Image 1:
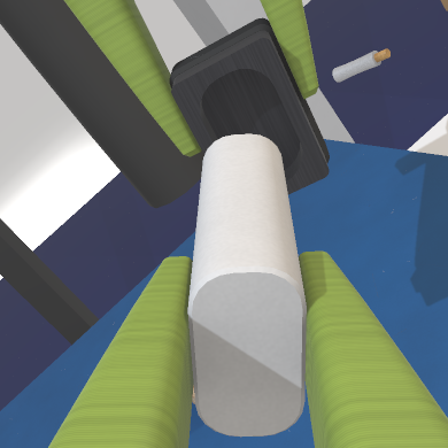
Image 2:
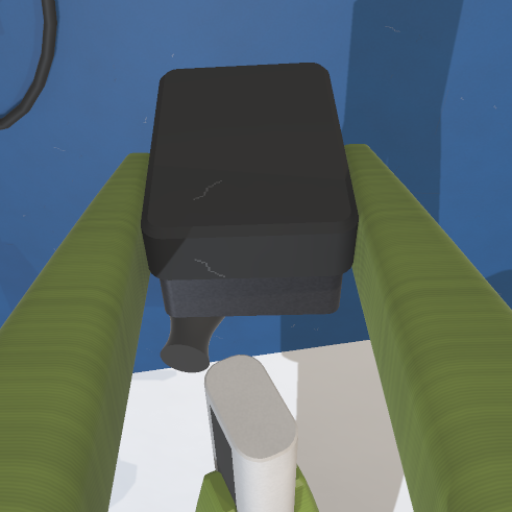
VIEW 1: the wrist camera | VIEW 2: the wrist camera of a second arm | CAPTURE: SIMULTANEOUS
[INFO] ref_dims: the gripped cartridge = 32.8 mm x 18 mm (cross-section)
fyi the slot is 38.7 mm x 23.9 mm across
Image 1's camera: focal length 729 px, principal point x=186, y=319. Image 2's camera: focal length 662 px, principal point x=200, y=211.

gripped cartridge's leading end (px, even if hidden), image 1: x=243, y=202
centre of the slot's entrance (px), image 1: x=252, y=132
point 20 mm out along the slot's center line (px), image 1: x=253, y=154
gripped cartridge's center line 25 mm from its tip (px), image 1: x=245, y=251
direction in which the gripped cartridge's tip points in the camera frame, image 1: [0.05, -0.53, 0.85]
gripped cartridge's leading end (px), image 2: x=249, y=403
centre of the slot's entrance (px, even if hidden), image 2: x=248, y=225
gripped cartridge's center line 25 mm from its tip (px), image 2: x=251, y=447
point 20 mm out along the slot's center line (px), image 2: x=250, y=286
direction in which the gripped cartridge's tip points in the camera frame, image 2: [-0.07, -0.72, -0.69]
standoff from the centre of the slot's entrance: 64 mm
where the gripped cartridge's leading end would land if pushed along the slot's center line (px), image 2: x=242, y=242
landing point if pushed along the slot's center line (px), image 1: x=241, y=120
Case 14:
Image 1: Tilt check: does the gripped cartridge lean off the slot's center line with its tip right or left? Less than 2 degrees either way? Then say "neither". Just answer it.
neither
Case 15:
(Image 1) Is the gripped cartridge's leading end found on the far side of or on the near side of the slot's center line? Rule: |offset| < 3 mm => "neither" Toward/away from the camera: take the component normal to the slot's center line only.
near side
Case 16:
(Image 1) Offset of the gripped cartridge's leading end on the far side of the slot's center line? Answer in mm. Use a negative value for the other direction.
-4
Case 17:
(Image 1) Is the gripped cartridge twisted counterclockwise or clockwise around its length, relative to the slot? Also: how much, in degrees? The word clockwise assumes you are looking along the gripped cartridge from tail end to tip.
24 degrees clockwise
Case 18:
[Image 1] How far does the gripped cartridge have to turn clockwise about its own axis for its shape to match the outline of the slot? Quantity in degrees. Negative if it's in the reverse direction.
-24
